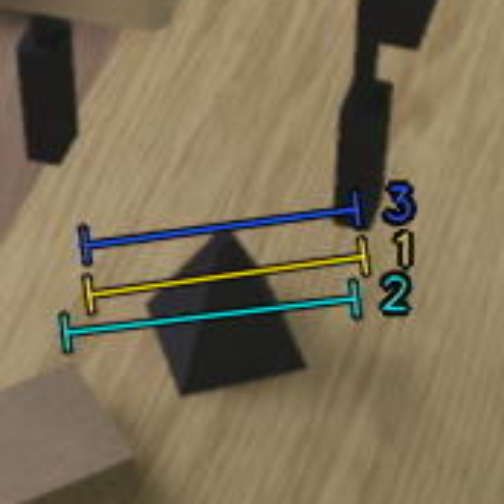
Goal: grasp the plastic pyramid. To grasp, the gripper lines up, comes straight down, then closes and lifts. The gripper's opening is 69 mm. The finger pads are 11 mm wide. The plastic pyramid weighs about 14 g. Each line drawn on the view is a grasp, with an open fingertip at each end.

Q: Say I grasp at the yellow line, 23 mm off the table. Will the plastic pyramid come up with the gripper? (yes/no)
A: yes
